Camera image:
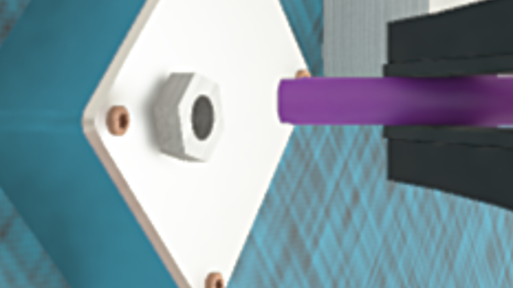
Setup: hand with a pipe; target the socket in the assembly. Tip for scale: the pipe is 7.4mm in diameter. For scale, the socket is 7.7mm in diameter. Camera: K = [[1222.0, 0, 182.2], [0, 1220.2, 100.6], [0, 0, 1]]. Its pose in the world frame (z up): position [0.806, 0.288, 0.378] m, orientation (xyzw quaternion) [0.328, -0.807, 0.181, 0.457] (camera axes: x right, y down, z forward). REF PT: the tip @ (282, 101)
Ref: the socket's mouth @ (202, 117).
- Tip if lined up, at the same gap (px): (283, 119)
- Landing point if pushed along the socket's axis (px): (202, 100)

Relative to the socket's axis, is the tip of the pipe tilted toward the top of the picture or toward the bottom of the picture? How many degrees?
Down, 1 degree
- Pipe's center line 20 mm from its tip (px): (410, 101)

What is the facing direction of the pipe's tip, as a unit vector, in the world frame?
[0.11, 0.12, -0.99]
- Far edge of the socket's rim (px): (214, 117)
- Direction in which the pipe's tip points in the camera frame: [-0.93, 0.00, 0.37]
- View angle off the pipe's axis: 73 degrees

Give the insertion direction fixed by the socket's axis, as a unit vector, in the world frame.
[0.00, 0.00, -1.00]
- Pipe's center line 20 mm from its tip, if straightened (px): (404, 102)

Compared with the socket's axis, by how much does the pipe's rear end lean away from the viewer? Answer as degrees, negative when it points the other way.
9

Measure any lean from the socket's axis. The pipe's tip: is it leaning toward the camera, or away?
toward
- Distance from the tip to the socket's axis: 2.8 mm
